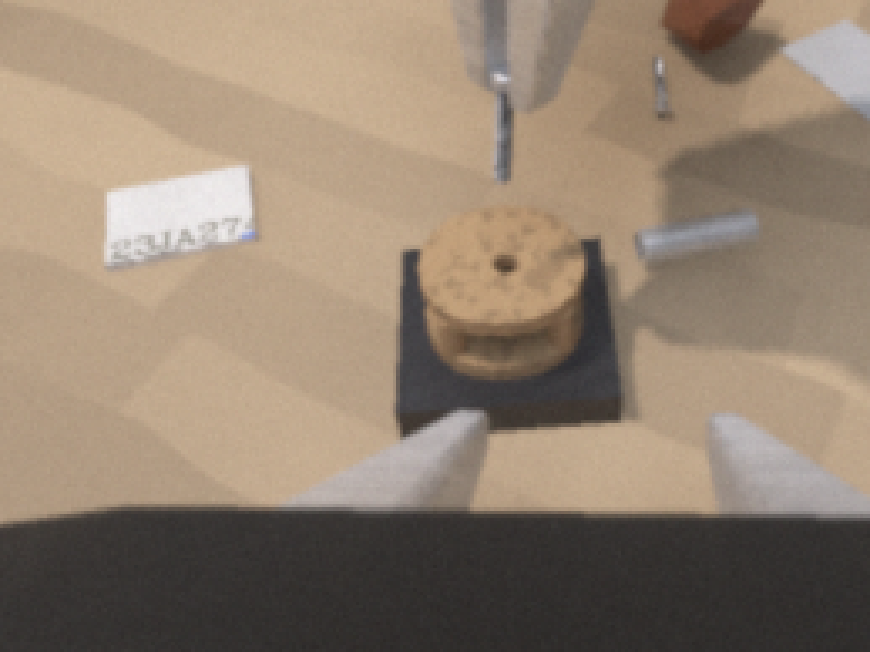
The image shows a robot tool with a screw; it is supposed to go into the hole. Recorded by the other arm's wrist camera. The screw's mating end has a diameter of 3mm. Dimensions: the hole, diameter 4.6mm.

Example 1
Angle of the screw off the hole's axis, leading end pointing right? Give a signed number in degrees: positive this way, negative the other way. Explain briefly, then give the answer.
Leading end at [502, 179]
20 mm back along its center line: [505, 83]
If it were straight, that would be at [496, 90]
The difference has a component of 9.0 px right
At about 6.29 px/mm, that's 9.0 / 6.29 = 1.4 mm
Its top leans asin(1.4 / 20) = 4° that way, so its leading end points left
Final answer: -4
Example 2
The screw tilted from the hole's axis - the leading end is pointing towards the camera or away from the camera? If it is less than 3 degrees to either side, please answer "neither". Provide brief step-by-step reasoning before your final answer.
Leading end at [502, 179]
20 mm back along its center line: [505, 83]
If it were straight, that would be at [496, 90]
The difference has a component of 6.3 px away from the camera
At about 4.02 px/mm, that's 6.3 / 4.02 = 1.6 mm
Its top leans asin(1.6 / 20) = 5° that way, so its leading end points towards the camera
Final answer: towards
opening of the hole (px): [506, 262]
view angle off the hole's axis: 40 degrees
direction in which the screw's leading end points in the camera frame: [-0.08, 0.75, 0.65]
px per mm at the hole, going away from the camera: 4.0
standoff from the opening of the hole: 22.1 mm
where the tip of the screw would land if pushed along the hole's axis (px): [507, 261]
